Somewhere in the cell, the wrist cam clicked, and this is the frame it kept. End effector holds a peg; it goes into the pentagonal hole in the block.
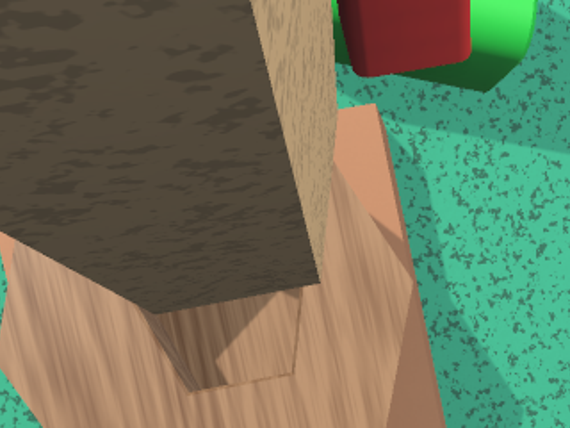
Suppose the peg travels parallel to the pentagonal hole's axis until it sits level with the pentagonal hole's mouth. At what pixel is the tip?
(265, 277)

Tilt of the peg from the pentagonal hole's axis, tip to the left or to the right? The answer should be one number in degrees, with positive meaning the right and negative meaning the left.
0

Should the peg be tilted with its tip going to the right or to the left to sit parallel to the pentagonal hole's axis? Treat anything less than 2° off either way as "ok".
ok

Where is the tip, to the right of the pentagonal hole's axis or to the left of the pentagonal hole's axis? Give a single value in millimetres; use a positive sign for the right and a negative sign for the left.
7.9

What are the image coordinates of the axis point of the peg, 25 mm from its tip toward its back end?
(181, 130)

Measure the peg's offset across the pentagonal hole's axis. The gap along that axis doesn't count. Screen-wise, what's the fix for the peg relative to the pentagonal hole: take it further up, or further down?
Take it further down on the screen.

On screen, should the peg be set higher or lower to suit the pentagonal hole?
lower

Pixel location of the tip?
(212, 183)

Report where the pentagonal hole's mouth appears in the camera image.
(224, 311)
